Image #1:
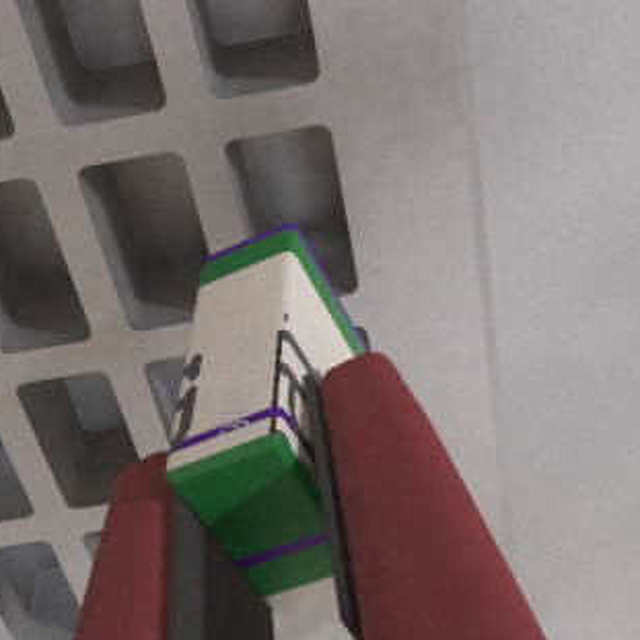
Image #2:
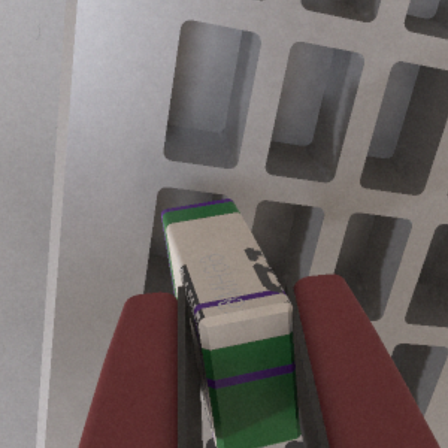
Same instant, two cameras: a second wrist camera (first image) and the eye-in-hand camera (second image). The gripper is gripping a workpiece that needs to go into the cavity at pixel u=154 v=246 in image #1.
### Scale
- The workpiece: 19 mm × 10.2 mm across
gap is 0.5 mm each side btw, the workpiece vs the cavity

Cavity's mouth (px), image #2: (279, 259)
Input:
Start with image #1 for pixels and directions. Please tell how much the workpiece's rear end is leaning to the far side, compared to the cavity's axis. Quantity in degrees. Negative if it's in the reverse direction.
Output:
4
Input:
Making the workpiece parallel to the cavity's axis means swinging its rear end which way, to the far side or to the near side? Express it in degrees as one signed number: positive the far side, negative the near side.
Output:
-4
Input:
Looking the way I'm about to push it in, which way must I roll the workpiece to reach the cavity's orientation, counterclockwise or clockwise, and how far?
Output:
Clockwise, 16°.
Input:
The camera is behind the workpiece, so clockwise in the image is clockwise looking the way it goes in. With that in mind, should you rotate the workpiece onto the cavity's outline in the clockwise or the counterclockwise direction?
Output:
Rotate it in the clockwise direction.
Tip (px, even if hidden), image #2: (204, 262)
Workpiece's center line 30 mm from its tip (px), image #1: (278, 523)
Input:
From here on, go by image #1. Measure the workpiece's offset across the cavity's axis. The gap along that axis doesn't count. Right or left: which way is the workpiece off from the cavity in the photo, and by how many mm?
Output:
Right, 14.7 mm
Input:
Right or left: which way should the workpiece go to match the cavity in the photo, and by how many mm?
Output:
Left, 14.7 mm
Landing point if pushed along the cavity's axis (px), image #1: (290, 256)
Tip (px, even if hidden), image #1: (292, 310)
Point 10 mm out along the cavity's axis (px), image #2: (291, 290)
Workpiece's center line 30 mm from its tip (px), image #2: (251, 378)
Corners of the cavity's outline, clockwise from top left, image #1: (73, 168), (180, 149), (227, 316), (130, 333)
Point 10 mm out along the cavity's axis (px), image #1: (146, 293)
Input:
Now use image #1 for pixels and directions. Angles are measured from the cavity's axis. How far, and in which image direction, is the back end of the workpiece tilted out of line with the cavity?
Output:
3° to the left
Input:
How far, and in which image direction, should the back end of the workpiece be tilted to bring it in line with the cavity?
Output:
3° to the right
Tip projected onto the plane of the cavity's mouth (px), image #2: (197, 227)
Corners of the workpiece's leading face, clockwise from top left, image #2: (165, 211), (227, 201), (240, 308), (183, 319)
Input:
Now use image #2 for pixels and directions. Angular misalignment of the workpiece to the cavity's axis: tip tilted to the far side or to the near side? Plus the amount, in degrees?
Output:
Far side, 1 degree
